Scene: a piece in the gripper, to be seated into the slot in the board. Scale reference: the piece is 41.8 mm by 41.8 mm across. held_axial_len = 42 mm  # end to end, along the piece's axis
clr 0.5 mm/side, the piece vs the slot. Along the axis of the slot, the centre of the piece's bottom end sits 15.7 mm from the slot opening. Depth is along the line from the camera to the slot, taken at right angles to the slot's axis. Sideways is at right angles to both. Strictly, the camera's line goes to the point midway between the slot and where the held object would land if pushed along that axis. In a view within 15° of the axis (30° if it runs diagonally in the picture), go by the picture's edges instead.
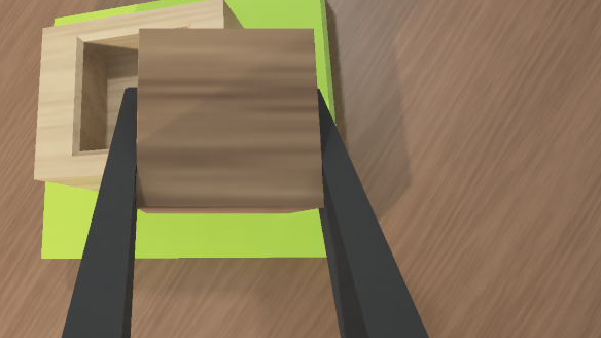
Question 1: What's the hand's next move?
Tilt the piece's tail end 10 degrees toward the bottom of the picture and 18 degrees further from the camera, pivoting on its leading end. Move the piece 1 mm toward the top of the picture and 44 mm further from the camera. Then push it straight in.
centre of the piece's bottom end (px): (216, 142)
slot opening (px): (130, 87)
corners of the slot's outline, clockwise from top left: (81, 40), (185, 24), (187, 141), (76, 150)
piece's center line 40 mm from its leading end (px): (227, 115)
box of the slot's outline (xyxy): [76, 24, 187, 150]
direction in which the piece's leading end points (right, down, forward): [0.00, 0.24, 0.97]
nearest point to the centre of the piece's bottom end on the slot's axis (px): (110, 75)
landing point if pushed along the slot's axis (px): (230, 150)
